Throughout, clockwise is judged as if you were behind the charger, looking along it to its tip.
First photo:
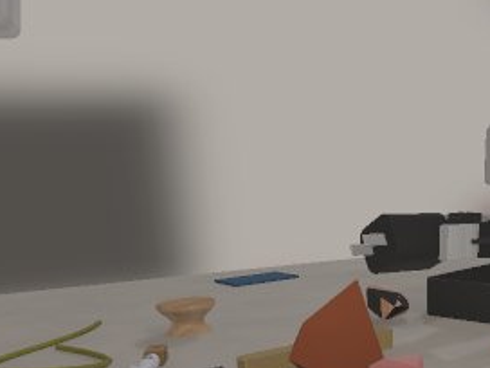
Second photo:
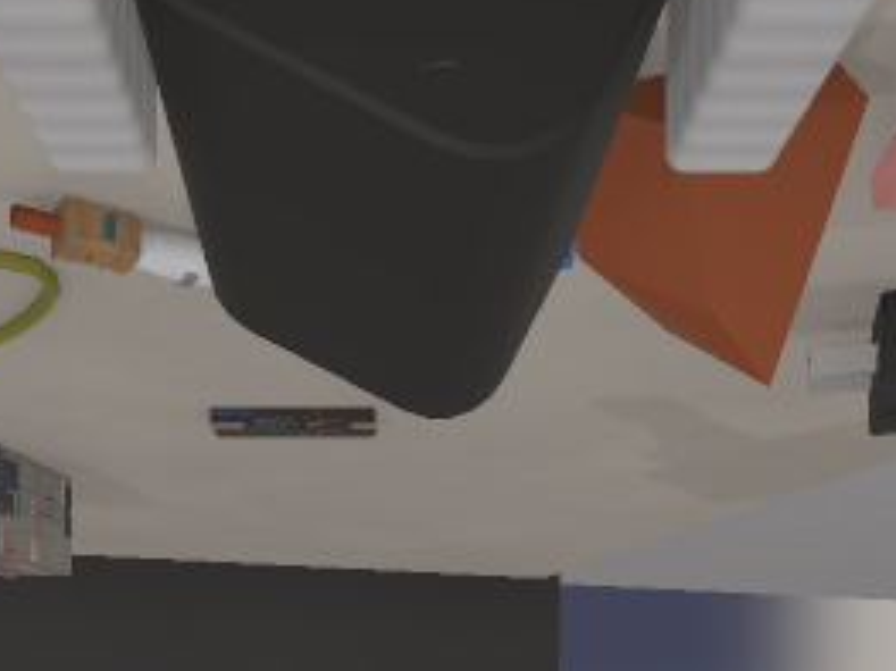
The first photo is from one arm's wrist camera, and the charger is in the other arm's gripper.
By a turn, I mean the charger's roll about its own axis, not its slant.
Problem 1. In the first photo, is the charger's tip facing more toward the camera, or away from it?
toward

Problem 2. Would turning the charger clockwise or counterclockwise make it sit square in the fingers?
counterclockwise
